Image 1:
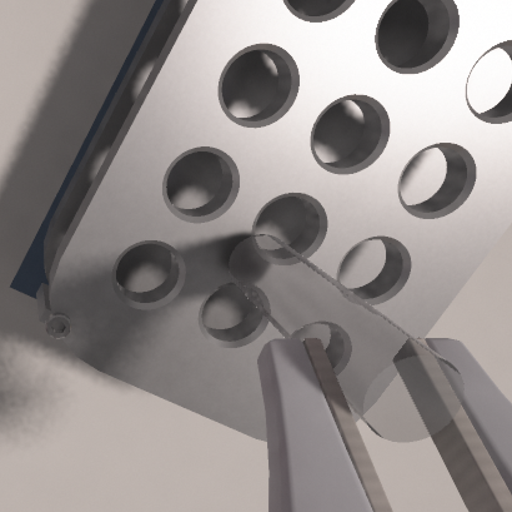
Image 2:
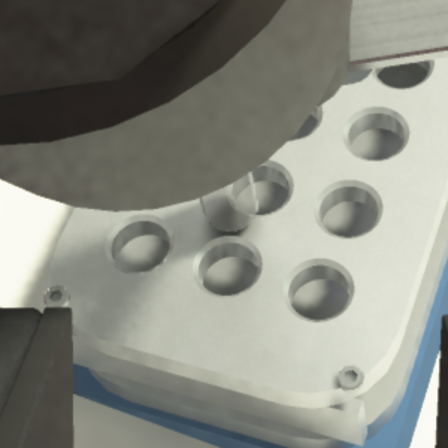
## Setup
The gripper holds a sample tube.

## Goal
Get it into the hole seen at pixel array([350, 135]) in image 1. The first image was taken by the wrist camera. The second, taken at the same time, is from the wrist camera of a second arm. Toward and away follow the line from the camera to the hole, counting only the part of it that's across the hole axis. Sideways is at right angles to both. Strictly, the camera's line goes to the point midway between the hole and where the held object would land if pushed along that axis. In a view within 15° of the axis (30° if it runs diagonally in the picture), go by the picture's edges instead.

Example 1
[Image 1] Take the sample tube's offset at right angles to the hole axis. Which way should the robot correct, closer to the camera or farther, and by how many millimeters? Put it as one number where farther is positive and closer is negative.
+2.6 mm
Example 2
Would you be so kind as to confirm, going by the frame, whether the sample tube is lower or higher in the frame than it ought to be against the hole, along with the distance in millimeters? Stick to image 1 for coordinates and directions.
Lower, 26.3 mm
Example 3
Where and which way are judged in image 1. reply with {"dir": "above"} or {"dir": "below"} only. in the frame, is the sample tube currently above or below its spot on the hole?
{"dir": "below"}
